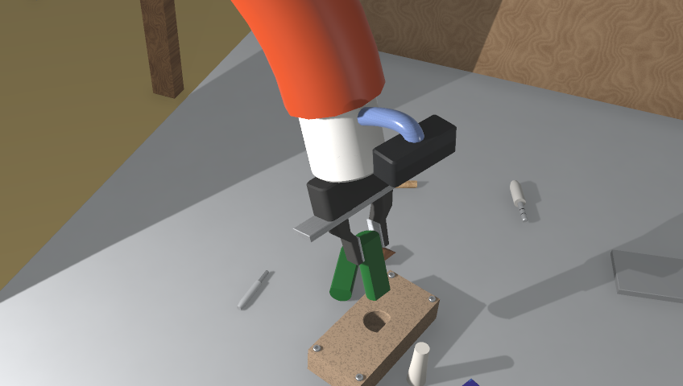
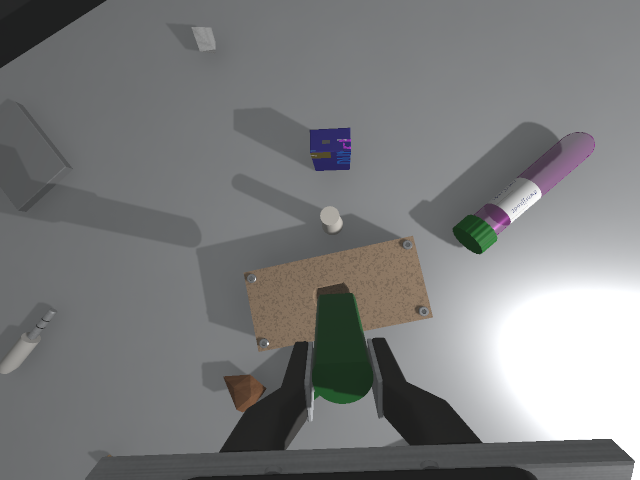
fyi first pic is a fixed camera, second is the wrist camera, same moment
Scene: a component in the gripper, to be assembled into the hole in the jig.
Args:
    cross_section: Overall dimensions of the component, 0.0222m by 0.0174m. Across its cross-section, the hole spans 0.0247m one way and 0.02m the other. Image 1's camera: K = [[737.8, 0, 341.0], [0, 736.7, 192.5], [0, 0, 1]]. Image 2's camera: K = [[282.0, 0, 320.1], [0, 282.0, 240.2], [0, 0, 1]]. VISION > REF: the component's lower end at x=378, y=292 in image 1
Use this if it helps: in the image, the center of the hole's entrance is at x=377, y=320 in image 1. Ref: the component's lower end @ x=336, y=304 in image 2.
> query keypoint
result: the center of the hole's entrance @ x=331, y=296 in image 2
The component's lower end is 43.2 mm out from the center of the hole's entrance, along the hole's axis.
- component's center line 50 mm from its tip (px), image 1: x=368, y=246
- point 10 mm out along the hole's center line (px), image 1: x=378, y=313
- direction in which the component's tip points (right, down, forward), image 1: [0.19, 0.85, 0.49]
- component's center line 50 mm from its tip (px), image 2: x=341, y=362
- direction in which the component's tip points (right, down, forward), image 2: [0.02, -0.23, 0.97]
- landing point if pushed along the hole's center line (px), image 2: x=338, y=294
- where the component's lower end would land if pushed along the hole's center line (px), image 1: x=374, y=324

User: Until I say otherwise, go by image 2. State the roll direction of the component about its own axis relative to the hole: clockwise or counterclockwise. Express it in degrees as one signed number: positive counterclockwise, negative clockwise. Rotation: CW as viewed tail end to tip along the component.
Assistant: -9

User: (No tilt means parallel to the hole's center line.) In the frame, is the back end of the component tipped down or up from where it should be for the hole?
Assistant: down
